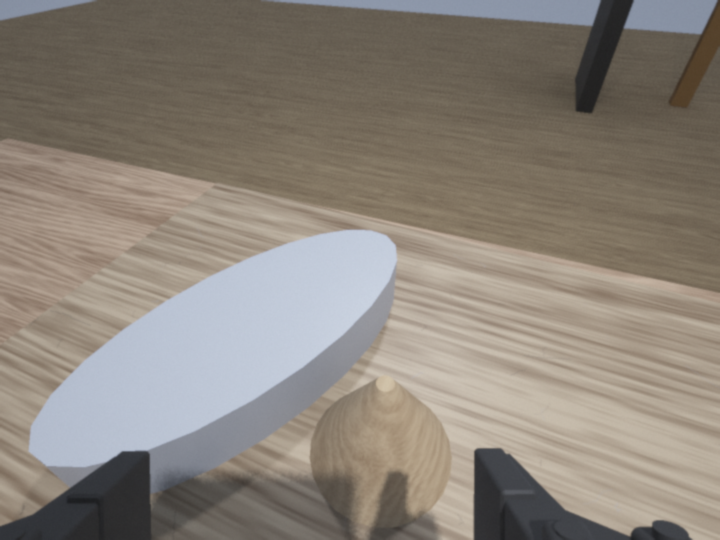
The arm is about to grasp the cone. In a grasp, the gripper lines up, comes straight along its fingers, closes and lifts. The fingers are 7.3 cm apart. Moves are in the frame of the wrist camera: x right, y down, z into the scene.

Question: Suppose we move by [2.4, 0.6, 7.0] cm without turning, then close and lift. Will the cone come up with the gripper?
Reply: No.

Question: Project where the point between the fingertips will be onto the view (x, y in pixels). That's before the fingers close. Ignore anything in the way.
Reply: [392, 420]

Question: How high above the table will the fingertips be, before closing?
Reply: 5.2 cm
